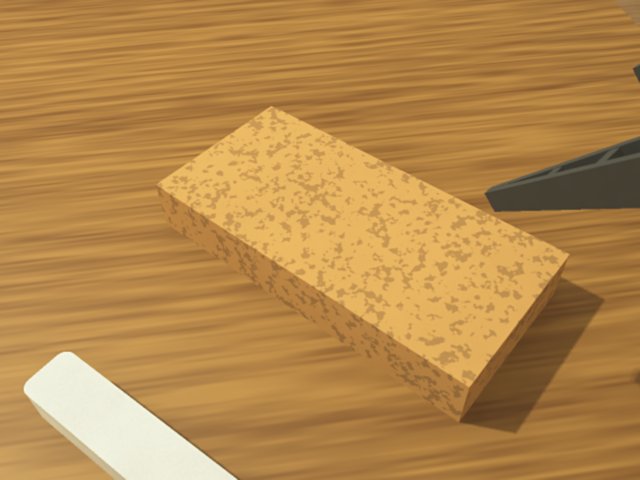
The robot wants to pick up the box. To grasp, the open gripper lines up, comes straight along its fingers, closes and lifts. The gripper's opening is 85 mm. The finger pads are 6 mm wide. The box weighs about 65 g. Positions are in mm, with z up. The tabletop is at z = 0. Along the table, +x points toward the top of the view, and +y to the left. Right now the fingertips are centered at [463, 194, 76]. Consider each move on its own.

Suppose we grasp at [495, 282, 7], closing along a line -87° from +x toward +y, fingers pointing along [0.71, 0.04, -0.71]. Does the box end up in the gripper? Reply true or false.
false

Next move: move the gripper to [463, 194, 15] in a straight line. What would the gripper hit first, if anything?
The box

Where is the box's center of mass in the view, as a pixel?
[349, 237]
